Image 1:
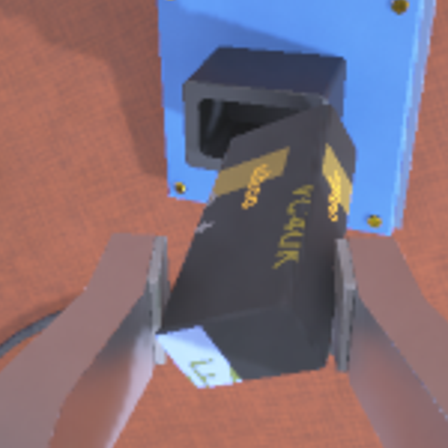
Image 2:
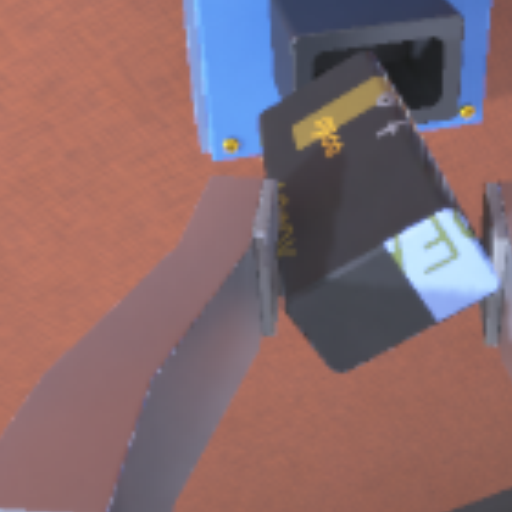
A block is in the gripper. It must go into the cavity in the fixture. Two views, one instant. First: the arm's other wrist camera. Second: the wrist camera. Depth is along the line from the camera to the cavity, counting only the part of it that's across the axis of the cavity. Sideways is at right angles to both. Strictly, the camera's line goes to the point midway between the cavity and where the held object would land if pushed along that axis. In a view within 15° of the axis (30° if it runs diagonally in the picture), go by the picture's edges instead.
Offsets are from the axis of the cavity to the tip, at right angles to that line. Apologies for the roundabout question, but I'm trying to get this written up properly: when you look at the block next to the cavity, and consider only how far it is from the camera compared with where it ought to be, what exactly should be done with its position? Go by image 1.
Move it farther from the camera
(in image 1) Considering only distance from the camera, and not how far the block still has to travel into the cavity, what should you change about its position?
Move it farther from the camera
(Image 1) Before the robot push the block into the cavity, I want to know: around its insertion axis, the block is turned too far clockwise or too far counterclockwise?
Too far counterclockwise
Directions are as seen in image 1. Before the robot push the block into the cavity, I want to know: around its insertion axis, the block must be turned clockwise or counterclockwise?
Clockwise
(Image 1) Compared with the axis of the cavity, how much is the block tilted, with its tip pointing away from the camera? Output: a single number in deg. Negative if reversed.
-3
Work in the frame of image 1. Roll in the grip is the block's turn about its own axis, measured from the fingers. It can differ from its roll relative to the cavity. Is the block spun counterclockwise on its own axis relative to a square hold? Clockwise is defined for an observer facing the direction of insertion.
Yes
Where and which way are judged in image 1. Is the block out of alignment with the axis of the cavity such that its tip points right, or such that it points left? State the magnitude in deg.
Left, 8 degrees
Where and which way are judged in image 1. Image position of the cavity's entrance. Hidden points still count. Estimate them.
[250, 134]
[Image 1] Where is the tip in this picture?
[292, 146]
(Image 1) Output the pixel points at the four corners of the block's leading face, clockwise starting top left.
[231, 139], [329, 102], [357, 152], [259, 184]
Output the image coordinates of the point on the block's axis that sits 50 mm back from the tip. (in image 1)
[257, 275]
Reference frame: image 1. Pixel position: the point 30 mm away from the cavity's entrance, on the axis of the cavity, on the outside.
[215, 185]
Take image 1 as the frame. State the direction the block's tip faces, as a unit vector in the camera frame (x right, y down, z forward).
[0.30, -0.59, 0.75]
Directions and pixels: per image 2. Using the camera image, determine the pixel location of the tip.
[329, 111]
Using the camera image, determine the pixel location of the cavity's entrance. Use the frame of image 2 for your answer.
[379, 80]
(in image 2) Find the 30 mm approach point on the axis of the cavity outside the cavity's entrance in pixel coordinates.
[420, 146]
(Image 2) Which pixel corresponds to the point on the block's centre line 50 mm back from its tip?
[368, 225]
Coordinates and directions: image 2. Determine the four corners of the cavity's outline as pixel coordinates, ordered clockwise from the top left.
[312, 53], [445, 35], [441, 105], [314, 123]
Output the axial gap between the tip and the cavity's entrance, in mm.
7 mm
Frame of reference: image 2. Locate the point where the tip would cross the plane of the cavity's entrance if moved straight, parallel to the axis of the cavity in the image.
[322, 95]
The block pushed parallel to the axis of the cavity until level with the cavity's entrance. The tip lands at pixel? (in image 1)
[299, 134]
